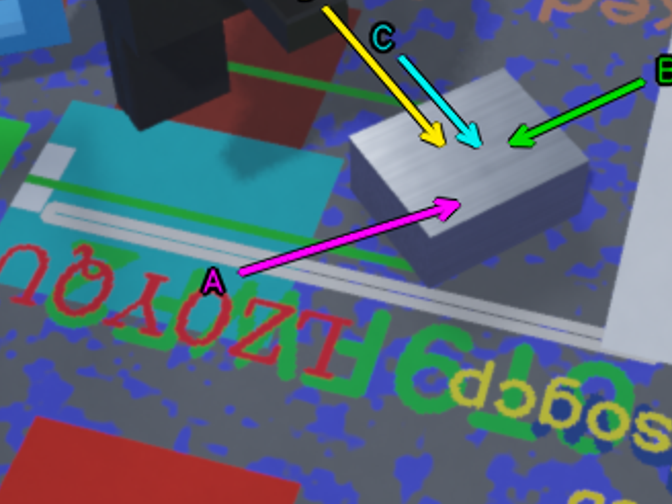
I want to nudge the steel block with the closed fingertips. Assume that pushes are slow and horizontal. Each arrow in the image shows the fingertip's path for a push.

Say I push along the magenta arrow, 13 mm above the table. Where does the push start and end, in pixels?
From (241, 272) to (455, 204)

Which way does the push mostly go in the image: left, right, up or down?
right

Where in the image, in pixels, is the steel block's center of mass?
(466, 175)

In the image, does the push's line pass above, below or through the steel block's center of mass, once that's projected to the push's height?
Below it

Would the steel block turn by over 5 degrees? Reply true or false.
true
